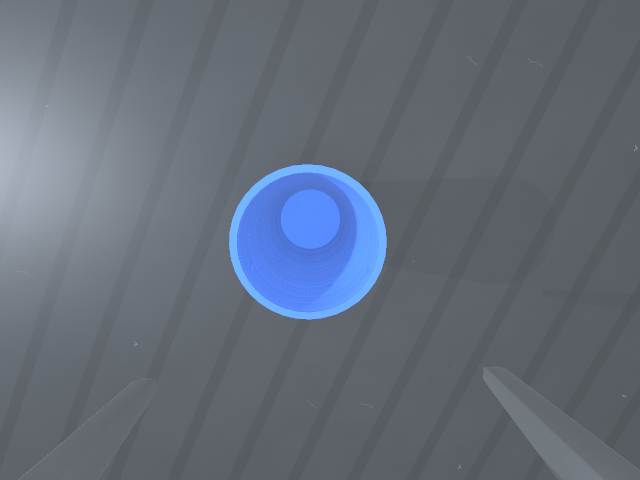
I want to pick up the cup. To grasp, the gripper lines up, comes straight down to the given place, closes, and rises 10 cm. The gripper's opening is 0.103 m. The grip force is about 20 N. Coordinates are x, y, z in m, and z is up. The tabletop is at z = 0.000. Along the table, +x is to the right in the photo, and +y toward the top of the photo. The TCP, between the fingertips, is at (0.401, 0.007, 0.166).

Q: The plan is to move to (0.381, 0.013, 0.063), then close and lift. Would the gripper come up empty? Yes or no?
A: Yes

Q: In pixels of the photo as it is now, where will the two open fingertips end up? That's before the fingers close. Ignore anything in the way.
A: (195, 277) and (371, 271)

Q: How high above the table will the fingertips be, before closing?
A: 0.063 m

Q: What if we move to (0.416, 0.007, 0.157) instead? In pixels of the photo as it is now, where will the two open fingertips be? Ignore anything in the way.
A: (211, 369) and (515, 359)

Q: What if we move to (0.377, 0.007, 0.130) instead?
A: (135, 335) and (386, 327)

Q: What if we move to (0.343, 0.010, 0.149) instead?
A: (12, 351) and (303, 342)

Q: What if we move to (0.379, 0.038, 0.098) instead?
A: (165, 246) and (380, 239)

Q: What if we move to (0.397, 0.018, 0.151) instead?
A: (160, 331) and (456, 321)

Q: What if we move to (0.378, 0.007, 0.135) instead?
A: (131, 342) and (392, 333)

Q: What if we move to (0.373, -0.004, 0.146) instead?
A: (106, 382) and (384, 373)

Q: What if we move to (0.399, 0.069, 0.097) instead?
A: (203, 180) and (423, 174)
